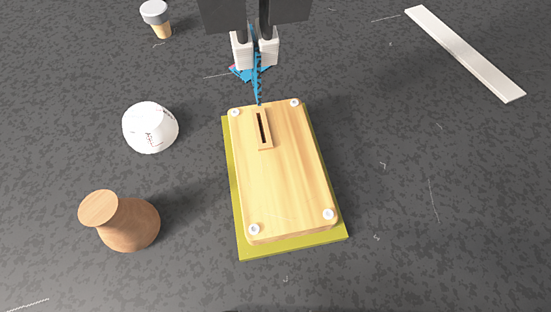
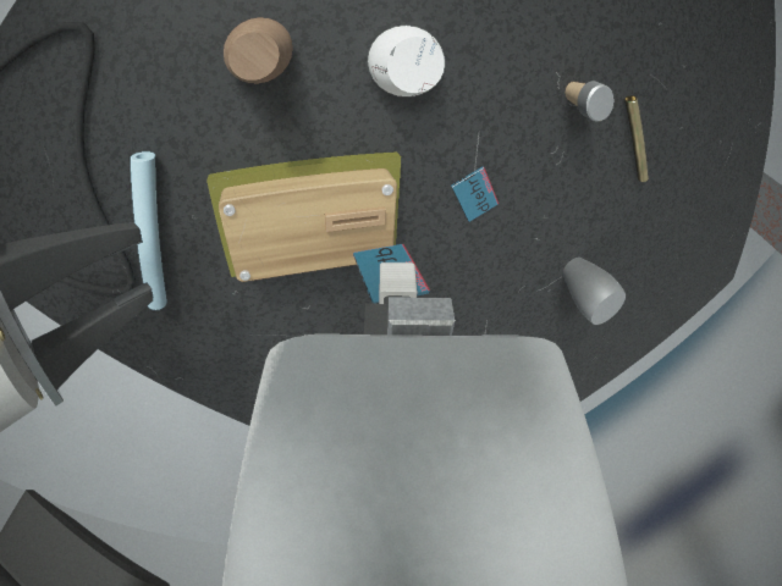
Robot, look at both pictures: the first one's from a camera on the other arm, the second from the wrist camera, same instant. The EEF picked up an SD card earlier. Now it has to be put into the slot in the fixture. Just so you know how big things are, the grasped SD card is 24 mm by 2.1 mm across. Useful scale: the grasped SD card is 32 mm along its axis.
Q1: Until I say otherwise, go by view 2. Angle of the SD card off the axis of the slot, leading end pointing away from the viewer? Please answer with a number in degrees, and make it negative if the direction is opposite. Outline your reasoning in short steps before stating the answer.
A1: Leading end at (378, 249)
10 mm back along its center line: (385, 263)
If it were straight, that would be at (384, 262)
The difference has a component of 1.2 px away from the viewer
At about 1.73 px/mm, that's 1.2 / 1.73 = 0.7 mm
Its rear end leans asin(0.7 / 10) = 4° that way, so its leading end points toward the viewer
Final answer: -4
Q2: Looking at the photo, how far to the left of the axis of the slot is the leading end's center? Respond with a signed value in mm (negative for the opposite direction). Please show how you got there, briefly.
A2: Leading end at (378, 249), slot at (356, 220)
Gap along the axis ≈ 29.1 mm
Pushed straight in, it lands at (364, 218)
Its miss has a component of 8.7 px to the right
Scale that way ≈ 1.92 px/mm
Offset = 8.7 / 1.92 = 4.5 mm
Final answer: -4.5
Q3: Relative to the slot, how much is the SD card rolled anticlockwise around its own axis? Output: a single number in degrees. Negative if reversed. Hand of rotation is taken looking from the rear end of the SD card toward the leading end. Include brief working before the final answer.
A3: Across its leading end, its midline runs from (353, 254) to (403, 245)
Matched to the slot, that would run from (353, 253) to (402, 245)
So it's rolled about 1° anticlockwise
Final answer: 1
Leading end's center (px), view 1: (255, 90)
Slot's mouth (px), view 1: (261, 127)
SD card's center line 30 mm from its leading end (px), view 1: (254, 42)
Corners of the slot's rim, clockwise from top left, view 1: (256, 112), (260, 112), (266, 142), (262, 143)
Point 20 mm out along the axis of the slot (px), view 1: (259, 107)
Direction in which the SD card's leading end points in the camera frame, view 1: [-0.04, 0.53, 0.85]
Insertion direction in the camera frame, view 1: [0.01, 0.48, 0.88]
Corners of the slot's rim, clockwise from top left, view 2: (332, 221), (378, 216), (378, 220), (333, 225)
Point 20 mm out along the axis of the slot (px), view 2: (364, 241)
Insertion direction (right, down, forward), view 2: [-0.28, -0.65, 0.71]
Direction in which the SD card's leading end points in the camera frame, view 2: [-0.32, -0.68, 0.66]
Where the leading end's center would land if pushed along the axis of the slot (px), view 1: (258, 121)
